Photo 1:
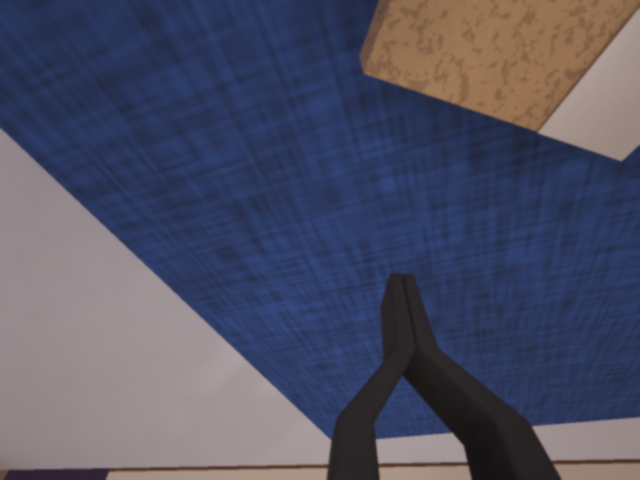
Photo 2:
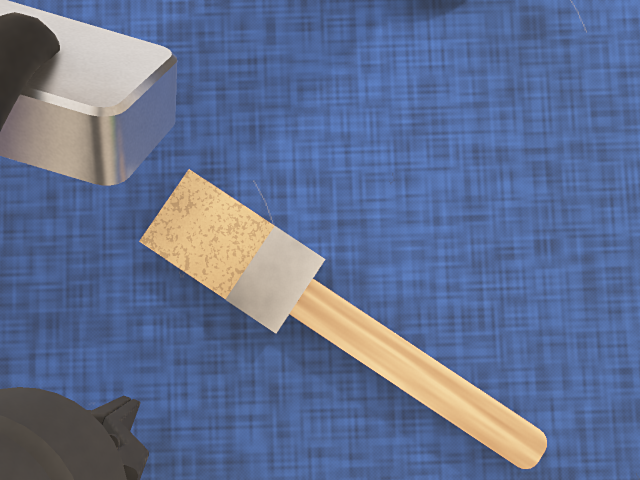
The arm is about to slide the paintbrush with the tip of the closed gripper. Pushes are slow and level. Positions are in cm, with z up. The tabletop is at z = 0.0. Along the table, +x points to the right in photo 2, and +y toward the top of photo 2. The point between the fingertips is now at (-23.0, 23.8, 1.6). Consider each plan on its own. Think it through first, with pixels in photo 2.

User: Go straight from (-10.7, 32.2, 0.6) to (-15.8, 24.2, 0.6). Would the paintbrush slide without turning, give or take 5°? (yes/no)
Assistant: Center of mass: (317, 306)
Path: (415, 221) to (298, 406)
Looking along the push, its line passes 1.6 cm left of the center of mass.
Pushing on the left turns it clockwise.
Answer: no

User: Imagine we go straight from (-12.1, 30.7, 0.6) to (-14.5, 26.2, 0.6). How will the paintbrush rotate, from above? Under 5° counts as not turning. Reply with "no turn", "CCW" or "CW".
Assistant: Center of mass: (317, 306)
Path: (382, 255) to (330, 360)
Looking along the push, its line passes 1.5 cm left of the center of mass.
Pushing on the left turns it clockwise.
Answer: CW

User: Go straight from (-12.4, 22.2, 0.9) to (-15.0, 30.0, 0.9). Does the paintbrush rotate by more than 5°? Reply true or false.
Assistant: Center of mass: (317, 306)
Path: (378, 456) to (318, 272)
Looking along the push, its line passes 0.5 cm right of the center of mass.
Pushing on the right turns it counterclockwise.
Answer: true

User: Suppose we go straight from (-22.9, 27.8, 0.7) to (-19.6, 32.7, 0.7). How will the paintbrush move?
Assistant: Center of mass: (317, 306)
Path: (135, 323) to (212, 210)
Looking along the push, its line passes 6.2 cm left of the center of mass.
Pushing on the left turns it clockwise.
Answer: It slides, and turns clockwise by about 20° (seen from above).

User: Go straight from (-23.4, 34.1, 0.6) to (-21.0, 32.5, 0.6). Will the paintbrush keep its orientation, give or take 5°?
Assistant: Center of mass: (317, 306)
Path: (129, 181) to (182, 216)
The line of the push goes through the center of mass.
That leaves almost no lever to turn it.
Answer: Yes
